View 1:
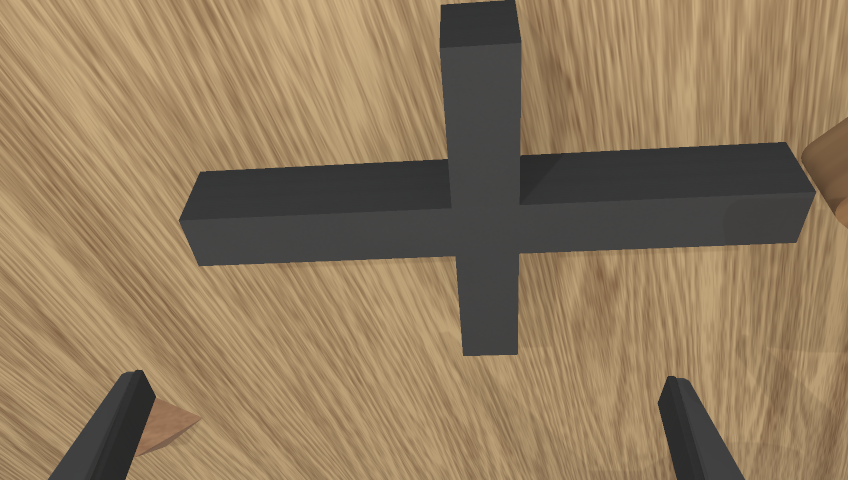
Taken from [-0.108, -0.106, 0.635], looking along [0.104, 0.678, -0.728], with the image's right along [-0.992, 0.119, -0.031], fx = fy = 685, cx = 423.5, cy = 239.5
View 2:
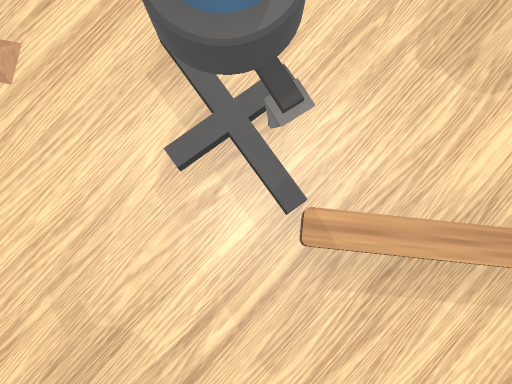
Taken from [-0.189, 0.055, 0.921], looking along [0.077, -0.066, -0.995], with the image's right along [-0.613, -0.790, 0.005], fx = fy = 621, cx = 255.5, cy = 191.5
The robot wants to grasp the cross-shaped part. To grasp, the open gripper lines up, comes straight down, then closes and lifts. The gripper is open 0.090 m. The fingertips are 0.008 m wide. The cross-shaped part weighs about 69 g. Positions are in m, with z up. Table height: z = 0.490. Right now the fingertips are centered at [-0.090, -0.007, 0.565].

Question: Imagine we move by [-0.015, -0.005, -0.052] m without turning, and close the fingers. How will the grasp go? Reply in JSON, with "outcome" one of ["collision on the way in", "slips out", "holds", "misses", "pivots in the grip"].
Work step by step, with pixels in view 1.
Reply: Open fingertips: [278, 177] and [681, 177]
Their height above the table: 0.024 m
Way in: clear.
Between the pads: nothing. They close 0.004 m short of it.
Answer: {"outcome": "misses"}

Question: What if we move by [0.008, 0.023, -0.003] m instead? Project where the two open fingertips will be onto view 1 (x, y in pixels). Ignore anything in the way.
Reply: [164, 437] and [605, 443]

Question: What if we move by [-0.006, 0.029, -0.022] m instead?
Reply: [256, 376] and [653, 381]
